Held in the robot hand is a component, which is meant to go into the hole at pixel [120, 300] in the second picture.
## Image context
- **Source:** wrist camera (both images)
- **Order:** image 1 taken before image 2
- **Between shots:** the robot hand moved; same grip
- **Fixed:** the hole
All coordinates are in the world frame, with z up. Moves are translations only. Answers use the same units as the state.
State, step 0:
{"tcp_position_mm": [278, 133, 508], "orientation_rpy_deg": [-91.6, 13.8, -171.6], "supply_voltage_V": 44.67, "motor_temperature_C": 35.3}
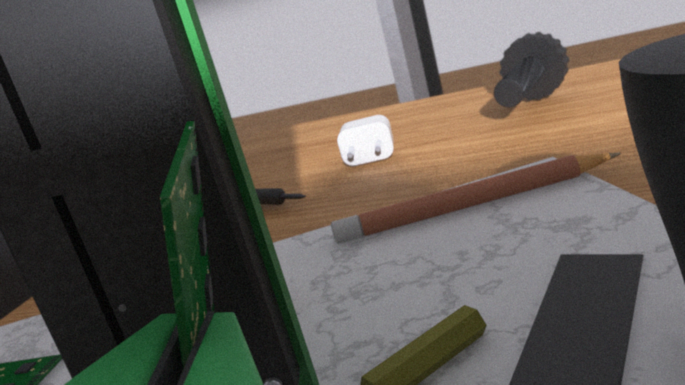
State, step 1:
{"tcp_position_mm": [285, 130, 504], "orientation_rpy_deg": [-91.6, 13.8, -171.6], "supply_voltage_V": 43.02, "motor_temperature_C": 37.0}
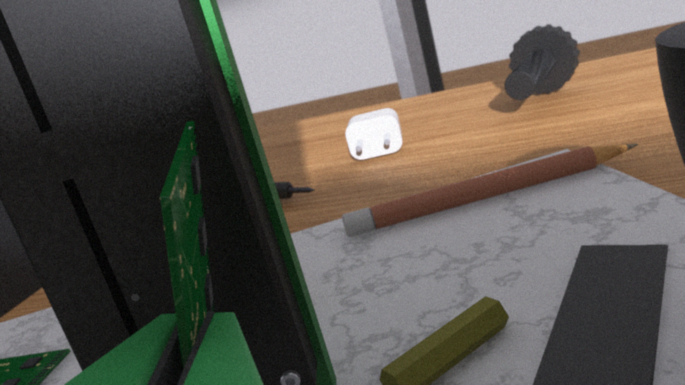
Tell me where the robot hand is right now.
[285, 130, 504]
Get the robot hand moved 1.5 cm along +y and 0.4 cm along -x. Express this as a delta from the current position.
[-4, 15, 0]
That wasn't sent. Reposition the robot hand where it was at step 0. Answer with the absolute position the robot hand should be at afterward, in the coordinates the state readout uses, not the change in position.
[278, 133, 508]
